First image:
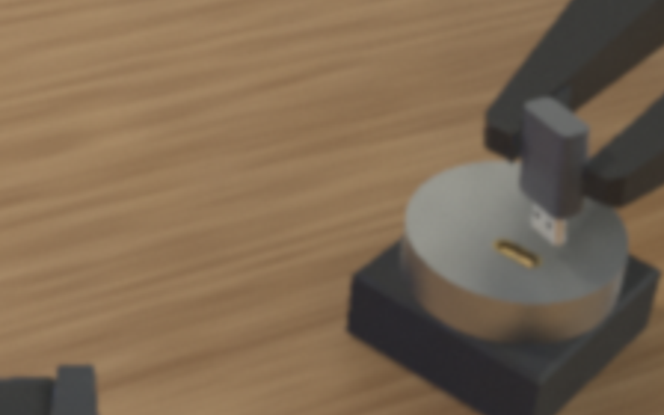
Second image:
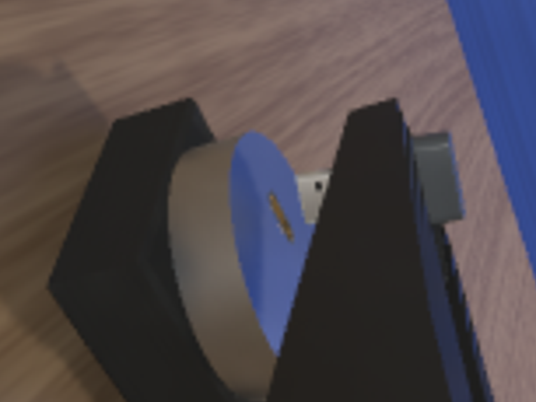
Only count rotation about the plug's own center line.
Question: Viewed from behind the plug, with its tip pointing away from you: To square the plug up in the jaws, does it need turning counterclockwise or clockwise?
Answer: Counterclockwise

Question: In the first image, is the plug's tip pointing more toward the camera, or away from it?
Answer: Away

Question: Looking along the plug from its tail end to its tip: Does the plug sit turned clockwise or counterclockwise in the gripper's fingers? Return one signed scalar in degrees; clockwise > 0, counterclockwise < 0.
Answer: 23

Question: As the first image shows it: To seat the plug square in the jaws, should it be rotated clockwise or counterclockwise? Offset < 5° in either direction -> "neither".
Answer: Counterclockwise

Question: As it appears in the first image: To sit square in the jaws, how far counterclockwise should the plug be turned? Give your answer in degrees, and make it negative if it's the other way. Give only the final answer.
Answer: 23
